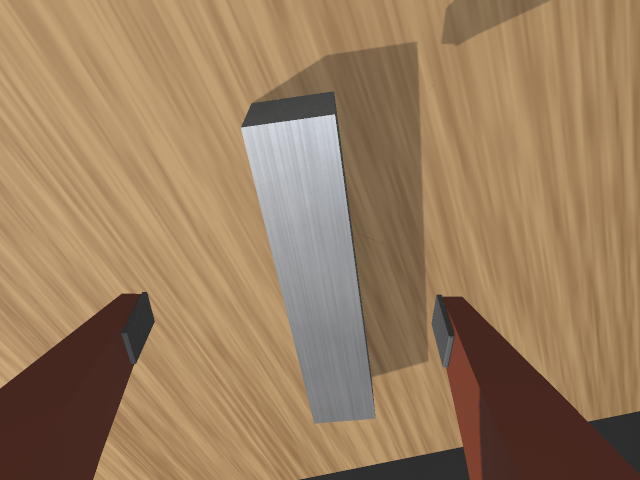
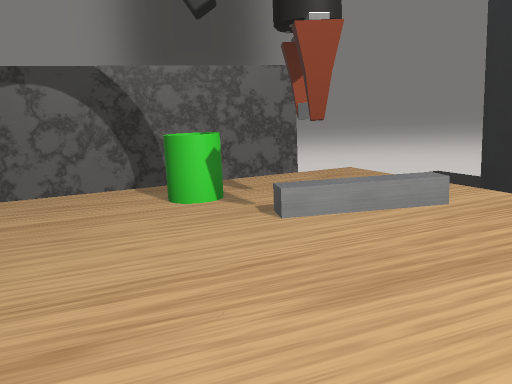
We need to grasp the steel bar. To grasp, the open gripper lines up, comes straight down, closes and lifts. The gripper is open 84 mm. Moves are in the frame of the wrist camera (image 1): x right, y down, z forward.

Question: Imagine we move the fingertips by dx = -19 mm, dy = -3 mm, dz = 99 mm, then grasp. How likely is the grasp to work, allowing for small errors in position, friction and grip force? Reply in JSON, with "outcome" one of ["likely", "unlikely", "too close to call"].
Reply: {"outcome": "unlikely"}

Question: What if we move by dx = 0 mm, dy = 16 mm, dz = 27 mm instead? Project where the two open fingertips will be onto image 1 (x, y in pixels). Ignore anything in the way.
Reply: [178, 339] and [415, 341]

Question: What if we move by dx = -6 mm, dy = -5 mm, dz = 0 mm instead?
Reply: [132, 290] and [413, 293]

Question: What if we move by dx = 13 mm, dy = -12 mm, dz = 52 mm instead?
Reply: [229, 259] and [435, 260]
